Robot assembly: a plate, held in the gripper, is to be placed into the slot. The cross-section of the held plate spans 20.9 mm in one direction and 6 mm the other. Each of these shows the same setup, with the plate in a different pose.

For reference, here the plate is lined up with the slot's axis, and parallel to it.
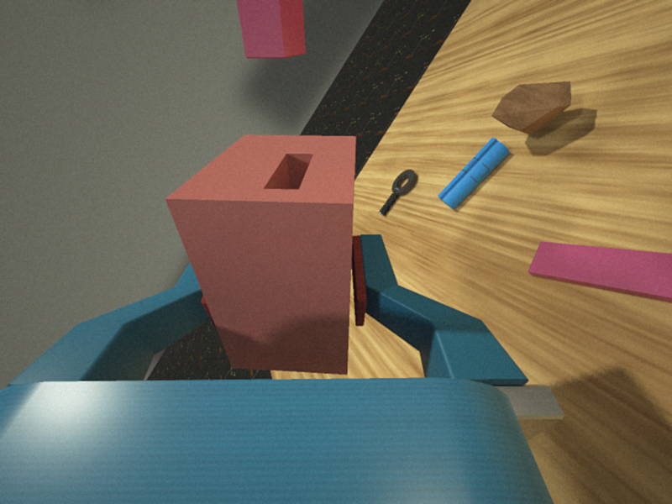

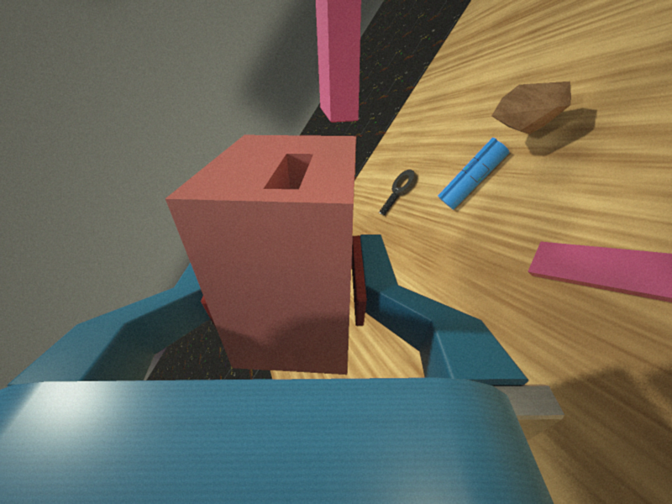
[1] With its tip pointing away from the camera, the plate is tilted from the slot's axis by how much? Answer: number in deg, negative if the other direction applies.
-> -2

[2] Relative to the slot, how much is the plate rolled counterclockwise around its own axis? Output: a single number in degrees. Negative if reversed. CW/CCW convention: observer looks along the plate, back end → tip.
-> 12

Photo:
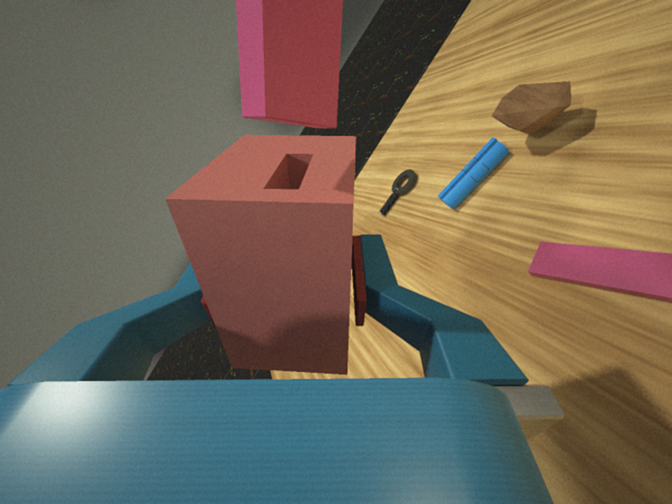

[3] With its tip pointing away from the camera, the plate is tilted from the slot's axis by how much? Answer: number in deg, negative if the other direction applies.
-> -16

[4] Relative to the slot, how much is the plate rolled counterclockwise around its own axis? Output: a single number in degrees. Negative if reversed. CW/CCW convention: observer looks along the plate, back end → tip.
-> -31

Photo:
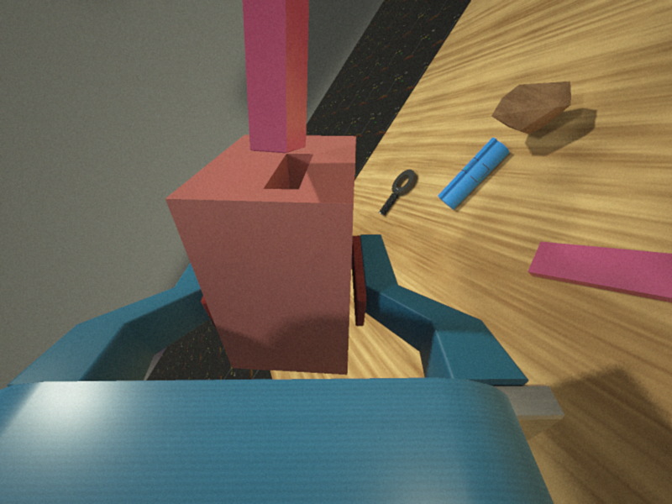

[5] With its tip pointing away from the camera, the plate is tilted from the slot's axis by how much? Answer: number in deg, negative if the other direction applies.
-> -13

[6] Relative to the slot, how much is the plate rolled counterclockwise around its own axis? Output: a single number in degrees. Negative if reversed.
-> 0
